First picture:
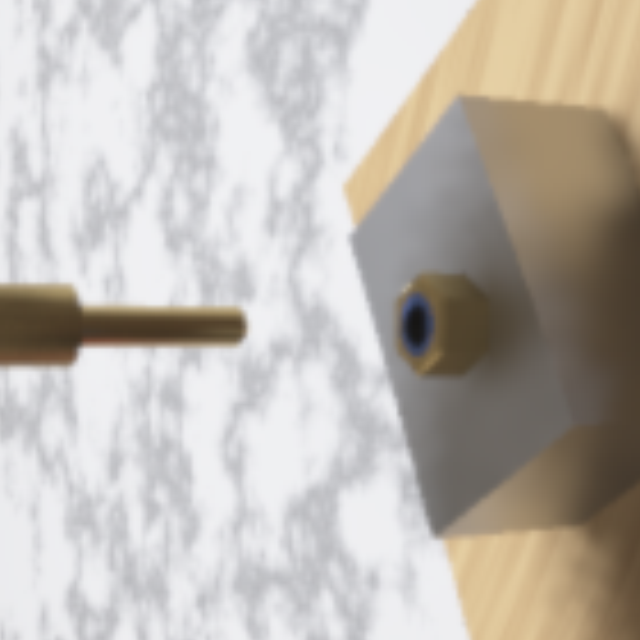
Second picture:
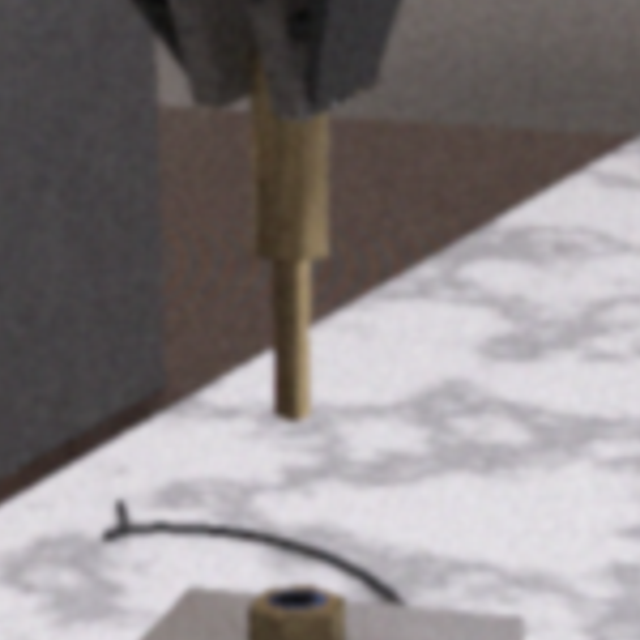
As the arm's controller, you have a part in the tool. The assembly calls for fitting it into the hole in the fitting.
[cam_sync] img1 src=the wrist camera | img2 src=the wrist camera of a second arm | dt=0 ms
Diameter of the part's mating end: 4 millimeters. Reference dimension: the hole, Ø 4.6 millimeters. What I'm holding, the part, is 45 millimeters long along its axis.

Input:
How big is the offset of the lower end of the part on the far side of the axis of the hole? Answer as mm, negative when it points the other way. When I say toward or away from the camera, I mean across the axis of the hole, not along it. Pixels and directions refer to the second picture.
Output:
0
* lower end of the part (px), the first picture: [242, 326]
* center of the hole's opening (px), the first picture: [416, 325]
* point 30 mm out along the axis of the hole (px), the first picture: [151, 324]
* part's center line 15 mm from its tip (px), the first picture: [99, 325]
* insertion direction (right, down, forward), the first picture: [0.96, 0.02, 0.29]
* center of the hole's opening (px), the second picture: [297, 599]
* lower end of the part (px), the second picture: [292, 418]
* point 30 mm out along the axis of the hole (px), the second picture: [292, 330]
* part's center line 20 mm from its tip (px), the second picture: [289, 234]
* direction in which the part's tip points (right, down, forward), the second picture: [0.02, 0.97, 0.25]
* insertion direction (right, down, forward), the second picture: [0.02, 0.97, 0.25]
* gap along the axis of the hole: 20 mm
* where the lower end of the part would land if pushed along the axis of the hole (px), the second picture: [295, 599]
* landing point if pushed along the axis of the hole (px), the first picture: [417, 326]
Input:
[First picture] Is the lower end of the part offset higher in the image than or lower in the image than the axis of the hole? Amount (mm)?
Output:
0 mm
